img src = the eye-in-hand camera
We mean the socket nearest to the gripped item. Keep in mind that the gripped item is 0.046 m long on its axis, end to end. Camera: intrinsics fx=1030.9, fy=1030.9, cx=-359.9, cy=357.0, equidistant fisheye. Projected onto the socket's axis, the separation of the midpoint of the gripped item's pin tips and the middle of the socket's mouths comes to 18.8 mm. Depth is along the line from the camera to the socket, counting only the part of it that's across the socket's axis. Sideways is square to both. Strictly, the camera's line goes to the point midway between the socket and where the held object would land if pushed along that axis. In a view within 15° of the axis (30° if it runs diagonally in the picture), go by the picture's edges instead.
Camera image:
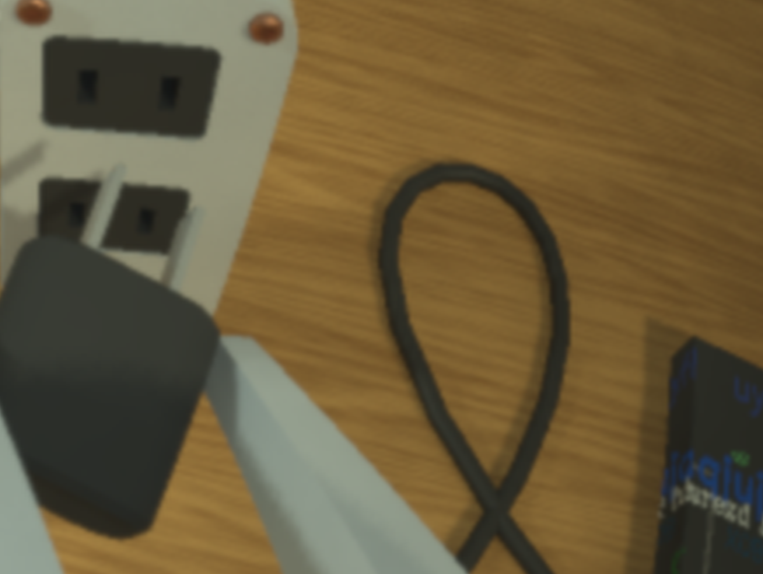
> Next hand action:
Swing the gripped item's rear end 17 deg right and 4 deg toward the camera, pivoting on its tip. Turn it 17 deg counterclockwise, as seen from its rear end. Shift the gripped item 4 mm left. Then slide it straight in.
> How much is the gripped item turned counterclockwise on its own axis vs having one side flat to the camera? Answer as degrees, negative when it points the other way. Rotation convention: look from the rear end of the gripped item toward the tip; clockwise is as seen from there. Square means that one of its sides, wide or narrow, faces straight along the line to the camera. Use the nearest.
-13
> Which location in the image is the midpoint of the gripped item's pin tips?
[154, 193]
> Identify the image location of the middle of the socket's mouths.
[128, 90]
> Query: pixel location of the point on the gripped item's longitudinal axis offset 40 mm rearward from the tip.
[57, 449]
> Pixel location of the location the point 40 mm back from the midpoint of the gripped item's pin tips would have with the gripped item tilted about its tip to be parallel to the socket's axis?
[147, 460]
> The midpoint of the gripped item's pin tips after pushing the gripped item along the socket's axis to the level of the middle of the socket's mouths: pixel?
[152, 92]
